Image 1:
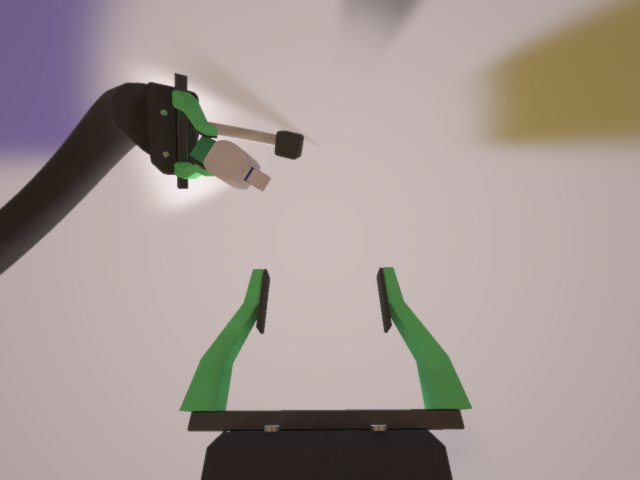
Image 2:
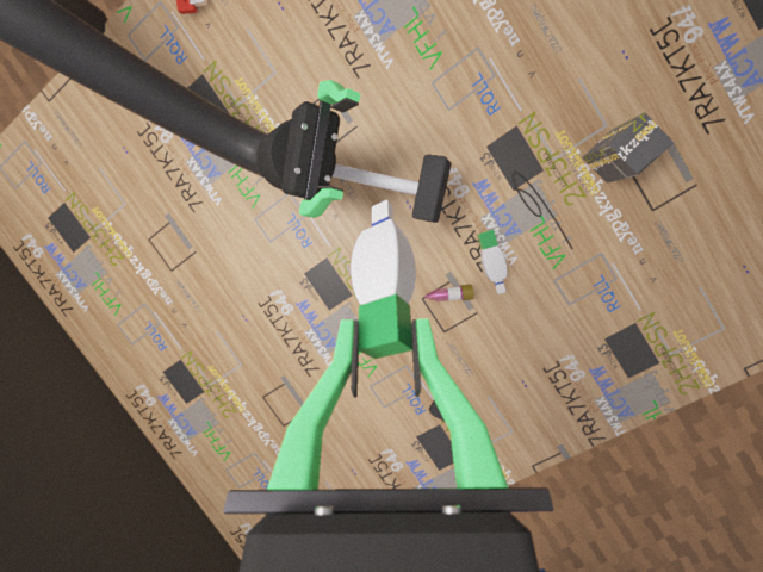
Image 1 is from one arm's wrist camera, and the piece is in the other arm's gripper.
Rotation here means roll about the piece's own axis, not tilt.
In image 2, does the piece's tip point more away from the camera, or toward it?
away
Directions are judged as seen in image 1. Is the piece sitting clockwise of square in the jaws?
yes
